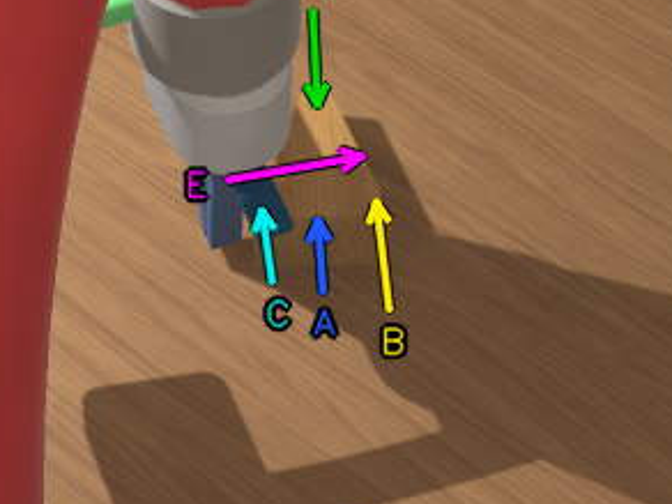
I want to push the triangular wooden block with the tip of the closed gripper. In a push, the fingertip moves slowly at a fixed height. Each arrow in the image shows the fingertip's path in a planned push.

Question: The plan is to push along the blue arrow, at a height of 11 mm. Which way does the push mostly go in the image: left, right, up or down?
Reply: up

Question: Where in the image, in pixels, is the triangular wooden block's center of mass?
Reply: (318, 188)

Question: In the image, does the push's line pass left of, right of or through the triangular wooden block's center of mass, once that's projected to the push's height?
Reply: Through it

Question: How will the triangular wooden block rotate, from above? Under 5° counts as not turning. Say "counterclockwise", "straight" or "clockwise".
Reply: straight
